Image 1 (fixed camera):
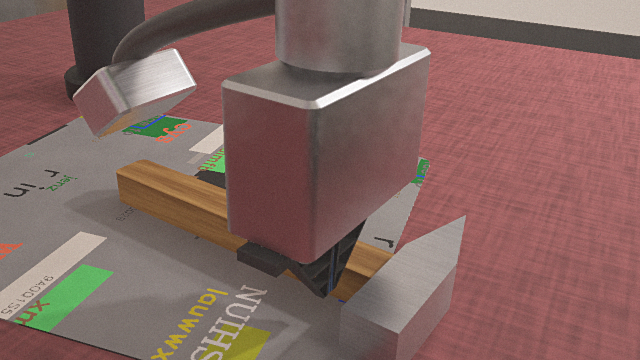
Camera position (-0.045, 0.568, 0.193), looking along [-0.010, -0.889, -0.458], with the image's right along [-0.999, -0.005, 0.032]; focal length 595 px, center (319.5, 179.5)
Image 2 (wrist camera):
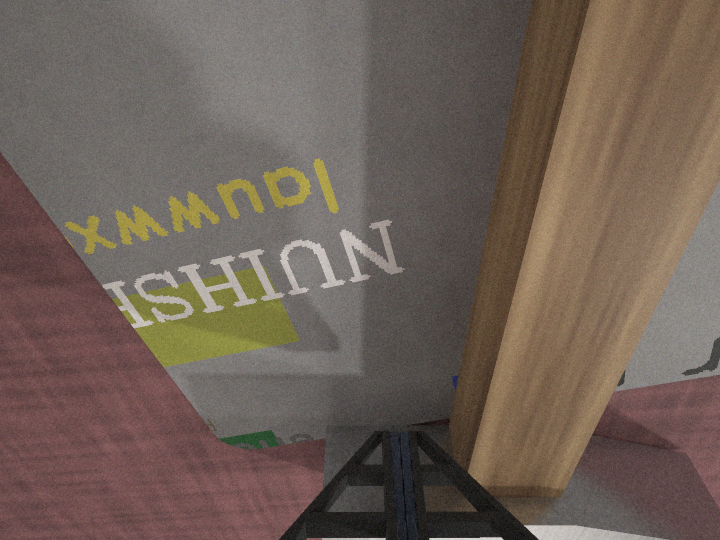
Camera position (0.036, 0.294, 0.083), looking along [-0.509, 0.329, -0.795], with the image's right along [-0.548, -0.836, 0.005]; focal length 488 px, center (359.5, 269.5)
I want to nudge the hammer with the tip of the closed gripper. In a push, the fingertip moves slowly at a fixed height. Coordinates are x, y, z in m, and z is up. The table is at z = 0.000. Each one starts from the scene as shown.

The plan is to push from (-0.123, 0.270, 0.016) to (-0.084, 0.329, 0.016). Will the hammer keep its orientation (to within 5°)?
Yes.

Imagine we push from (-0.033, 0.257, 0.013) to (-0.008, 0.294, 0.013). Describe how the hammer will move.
It slides, and turns counterclockwise by about 20° (seen from above).

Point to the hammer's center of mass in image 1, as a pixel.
(390, 285)

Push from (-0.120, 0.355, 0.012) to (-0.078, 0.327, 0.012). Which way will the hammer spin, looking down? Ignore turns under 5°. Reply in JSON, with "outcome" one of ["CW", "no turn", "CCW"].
{"outcome": "no turn"}

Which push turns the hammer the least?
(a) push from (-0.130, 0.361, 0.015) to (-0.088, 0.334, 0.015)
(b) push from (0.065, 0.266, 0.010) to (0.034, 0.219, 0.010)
(a)

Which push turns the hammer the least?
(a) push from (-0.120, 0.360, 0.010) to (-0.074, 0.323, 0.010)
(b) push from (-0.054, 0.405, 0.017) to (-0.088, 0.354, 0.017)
(a)

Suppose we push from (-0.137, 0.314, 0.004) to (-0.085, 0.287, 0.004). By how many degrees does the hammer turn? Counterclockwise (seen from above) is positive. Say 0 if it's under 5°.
45

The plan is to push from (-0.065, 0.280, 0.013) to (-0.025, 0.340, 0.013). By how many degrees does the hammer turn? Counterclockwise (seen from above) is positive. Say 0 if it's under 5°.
51

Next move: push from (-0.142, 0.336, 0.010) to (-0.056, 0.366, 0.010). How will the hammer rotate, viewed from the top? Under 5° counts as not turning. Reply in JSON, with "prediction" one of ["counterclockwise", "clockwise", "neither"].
{"prediction": "clockwise"}

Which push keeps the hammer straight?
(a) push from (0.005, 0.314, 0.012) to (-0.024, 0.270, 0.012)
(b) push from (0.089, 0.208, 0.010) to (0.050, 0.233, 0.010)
(b)
